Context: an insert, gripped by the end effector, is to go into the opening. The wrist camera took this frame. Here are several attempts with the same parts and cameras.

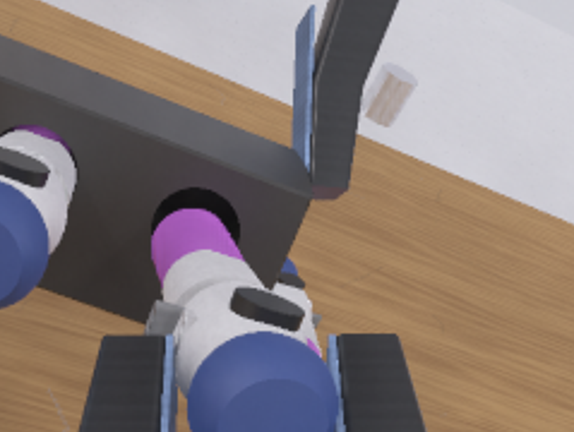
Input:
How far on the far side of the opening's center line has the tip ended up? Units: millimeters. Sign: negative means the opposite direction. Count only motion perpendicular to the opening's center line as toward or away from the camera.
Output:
1

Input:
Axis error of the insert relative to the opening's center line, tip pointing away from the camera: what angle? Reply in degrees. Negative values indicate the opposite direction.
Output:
2

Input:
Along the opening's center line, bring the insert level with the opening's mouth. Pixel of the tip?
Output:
[191, 238]

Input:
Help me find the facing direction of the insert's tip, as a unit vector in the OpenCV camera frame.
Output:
[-0.20, -0.43, 0.88]

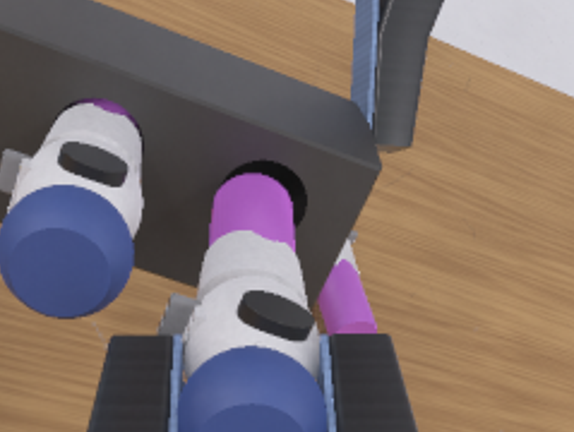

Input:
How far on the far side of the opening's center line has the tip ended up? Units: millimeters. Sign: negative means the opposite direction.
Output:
0

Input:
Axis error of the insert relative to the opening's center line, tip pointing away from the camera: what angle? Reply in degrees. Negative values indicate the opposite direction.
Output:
1

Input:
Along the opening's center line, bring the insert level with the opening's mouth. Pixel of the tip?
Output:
[251, 201]

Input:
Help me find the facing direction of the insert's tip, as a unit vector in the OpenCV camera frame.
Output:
[0.00, -0.55, 0.84]

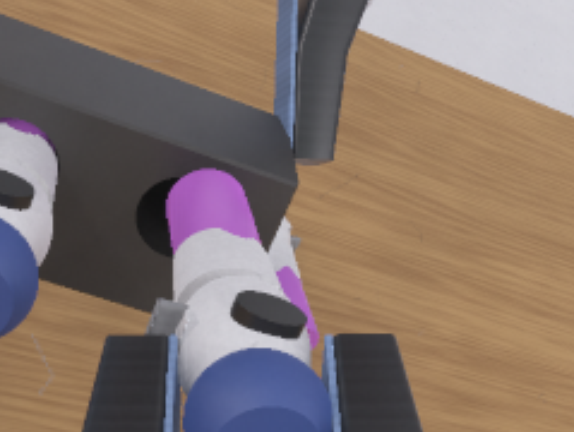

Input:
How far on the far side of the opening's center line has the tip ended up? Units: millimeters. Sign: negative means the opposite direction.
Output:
-4

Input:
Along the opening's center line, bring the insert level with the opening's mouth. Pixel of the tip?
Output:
[206, 197]

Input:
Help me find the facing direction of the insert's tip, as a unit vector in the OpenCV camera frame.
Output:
[-0.14, -0.56, 0.82]
